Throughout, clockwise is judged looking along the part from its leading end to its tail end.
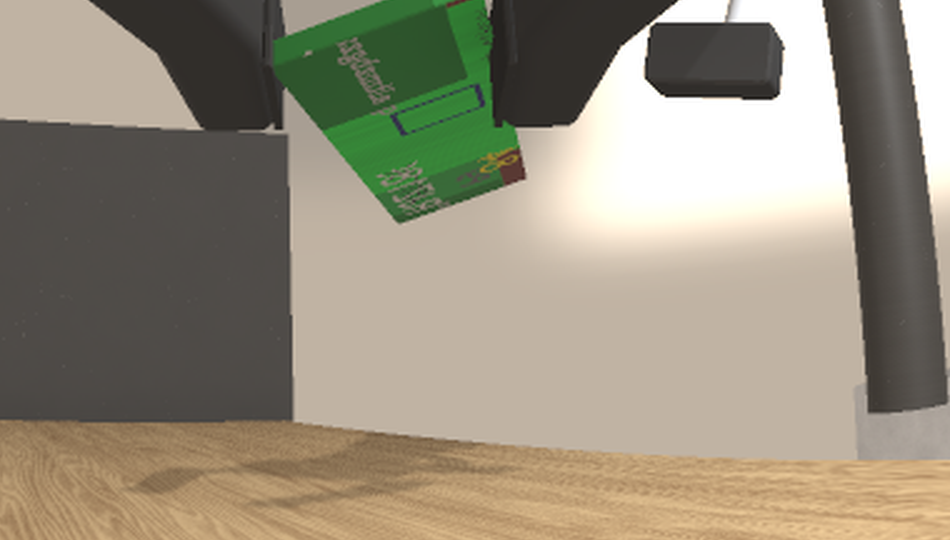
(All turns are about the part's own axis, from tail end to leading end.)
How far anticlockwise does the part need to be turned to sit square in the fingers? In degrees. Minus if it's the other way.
+17
